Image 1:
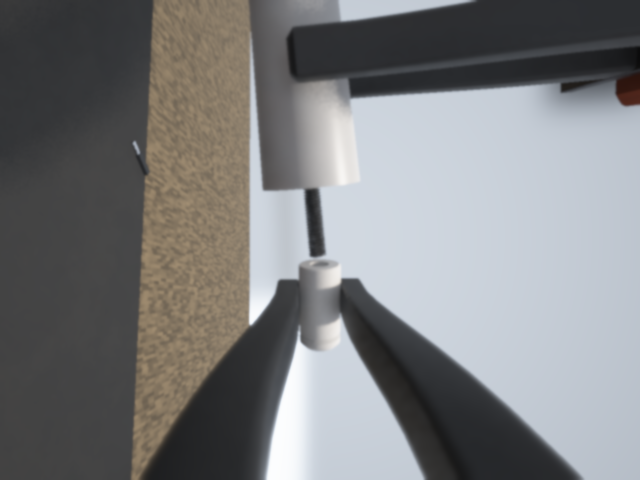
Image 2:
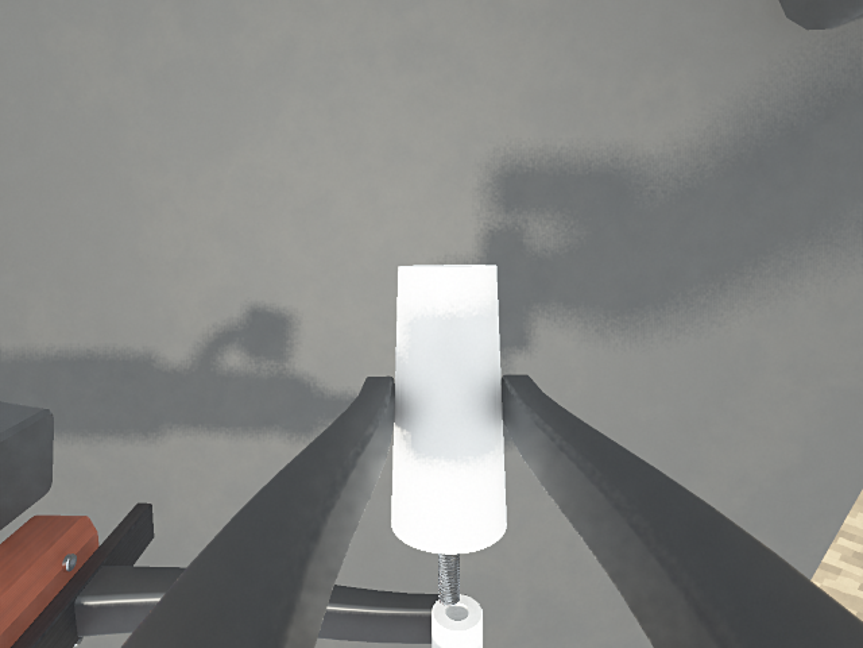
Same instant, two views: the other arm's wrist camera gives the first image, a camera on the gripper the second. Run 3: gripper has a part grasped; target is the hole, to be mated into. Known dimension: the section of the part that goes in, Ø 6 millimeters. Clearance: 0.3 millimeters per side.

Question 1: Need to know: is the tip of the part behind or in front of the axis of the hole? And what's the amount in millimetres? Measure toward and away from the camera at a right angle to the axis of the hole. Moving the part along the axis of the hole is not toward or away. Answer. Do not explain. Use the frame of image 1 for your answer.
2.2 mm in front
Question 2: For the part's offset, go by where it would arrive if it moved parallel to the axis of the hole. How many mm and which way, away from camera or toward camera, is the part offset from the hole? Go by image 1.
2.2 mm toward the camera.
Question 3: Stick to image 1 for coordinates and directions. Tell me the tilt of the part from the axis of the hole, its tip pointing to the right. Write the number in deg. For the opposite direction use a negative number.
5
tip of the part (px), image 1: (317, 255)
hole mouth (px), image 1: (319, 264)
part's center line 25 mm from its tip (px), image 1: (310, 179)
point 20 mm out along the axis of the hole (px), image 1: (319, 205)
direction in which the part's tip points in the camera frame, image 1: [0.09, 0.98, 0.19]
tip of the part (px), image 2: (449, 599)
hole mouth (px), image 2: (457, 611)
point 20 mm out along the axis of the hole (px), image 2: (456, 548)
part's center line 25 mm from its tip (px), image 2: (448, 514)
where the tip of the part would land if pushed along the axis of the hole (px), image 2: (449, 610)
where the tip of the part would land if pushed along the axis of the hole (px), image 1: (317, 265)
